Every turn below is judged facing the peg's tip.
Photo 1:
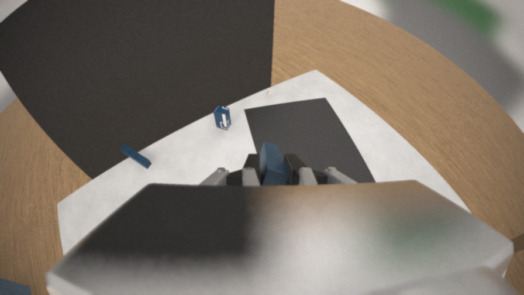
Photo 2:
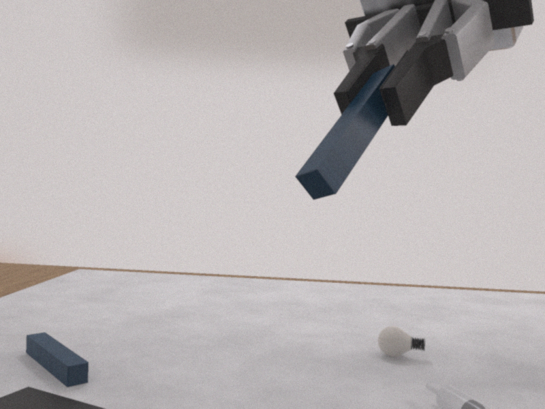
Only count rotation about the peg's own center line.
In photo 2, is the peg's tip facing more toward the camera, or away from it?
Toward

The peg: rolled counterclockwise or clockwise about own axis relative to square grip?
Counterclockwise

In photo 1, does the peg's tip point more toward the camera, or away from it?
Away
